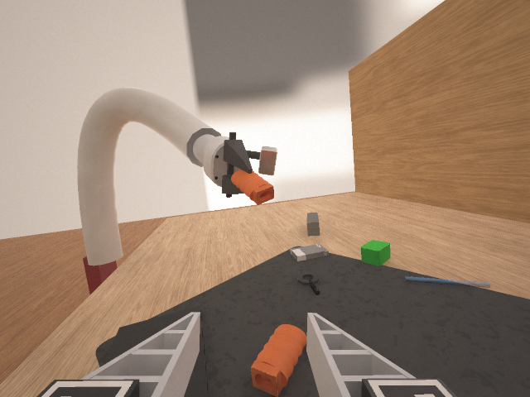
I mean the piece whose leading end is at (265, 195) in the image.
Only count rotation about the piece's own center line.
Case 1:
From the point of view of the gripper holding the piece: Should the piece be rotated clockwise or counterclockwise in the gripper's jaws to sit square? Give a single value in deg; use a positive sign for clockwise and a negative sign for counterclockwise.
-12
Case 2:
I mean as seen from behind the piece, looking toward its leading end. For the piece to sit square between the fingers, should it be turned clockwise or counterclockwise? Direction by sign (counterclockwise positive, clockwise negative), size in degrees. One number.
12
